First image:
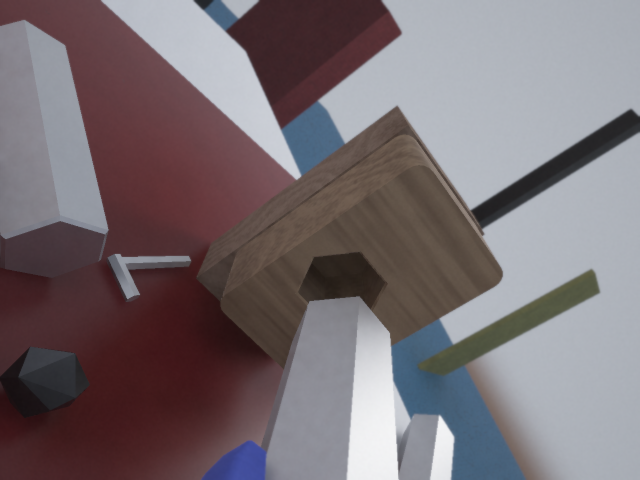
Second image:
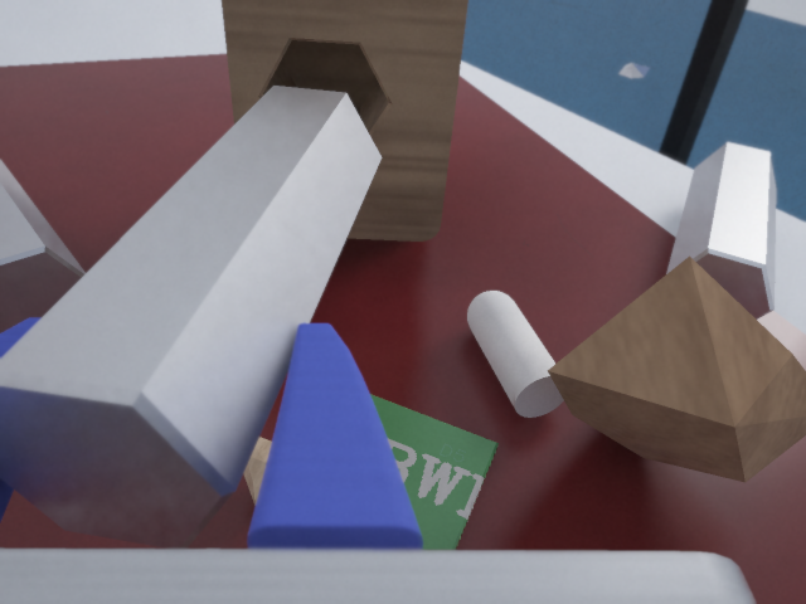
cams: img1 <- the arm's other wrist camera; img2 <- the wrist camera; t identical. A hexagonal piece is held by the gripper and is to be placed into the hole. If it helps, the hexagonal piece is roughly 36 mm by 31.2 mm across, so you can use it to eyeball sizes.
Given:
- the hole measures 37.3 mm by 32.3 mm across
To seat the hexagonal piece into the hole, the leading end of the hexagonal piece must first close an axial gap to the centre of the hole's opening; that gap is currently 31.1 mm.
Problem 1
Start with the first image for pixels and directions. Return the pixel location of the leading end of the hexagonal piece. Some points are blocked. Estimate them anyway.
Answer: [340, 335]
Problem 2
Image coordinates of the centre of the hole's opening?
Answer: [341, 288]
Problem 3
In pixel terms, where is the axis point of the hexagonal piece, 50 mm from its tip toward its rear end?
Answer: [328, 429]
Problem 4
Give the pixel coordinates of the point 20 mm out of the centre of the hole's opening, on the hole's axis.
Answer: [342, 317]
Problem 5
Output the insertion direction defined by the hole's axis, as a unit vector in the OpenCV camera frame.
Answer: [0.01, -0.46, 0.89]
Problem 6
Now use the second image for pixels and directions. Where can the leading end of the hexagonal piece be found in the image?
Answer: [313, 148]
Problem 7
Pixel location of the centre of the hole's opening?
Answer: [325, 100]
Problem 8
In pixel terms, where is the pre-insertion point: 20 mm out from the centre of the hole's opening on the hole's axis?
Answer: [319, 127]
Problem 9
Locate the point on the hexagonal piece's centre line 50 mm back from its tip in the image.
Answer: [244, 251]
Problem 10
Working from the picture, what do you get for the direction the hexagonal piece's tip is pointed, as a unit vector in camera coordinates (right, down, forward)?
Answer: [0.15, -0.59, 0.79]
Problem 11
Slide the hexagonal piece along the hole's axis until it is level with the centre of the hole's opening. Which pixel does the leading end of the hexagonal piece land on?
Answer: [323, 102]
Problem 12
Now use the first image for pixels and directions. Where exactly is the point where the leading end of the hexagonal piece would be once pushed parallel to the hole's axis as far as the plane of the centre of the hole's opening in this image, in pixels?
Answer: [338, 288]
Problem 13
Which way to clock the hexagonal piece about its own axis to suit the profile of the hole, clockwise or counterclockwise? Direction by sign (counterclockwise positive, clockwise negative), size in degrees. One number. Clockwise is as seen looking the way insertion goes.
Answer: -1
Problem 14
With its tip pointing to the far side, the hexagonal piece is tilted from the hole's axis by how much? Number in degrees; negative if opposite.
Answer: 9
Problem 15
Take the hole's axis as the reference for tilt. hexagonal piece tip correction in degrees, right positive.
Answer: -5
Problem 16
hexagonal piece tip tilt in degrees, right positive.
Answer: 5
